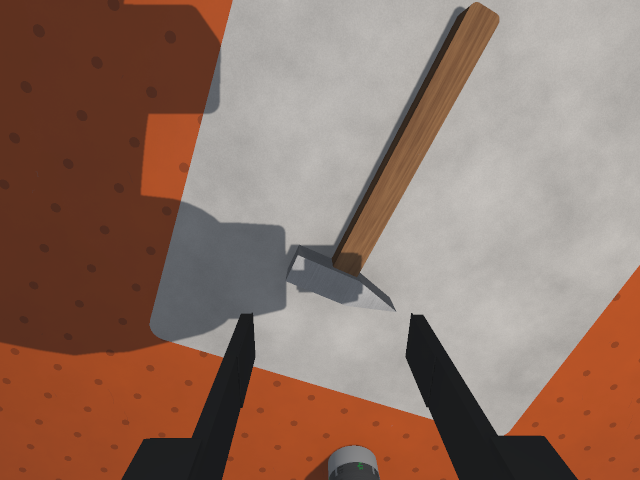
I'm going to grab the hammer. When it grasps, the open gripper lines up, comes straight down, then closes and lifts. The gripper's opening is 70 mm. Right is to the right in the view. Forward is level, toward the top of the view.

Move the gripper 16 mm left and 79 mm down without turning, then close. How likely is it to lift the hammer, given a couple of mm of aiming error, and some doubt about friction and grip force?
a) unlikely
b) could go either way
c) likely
a

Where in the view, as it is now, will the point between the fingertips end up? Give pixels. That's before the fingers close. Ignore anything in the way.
(302, 265)

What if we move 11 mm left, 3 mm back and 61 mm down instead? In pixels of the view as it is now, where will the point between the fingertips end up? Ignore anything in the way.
(309, 281)

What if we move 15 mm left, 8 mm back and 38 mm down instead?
(302, 307)
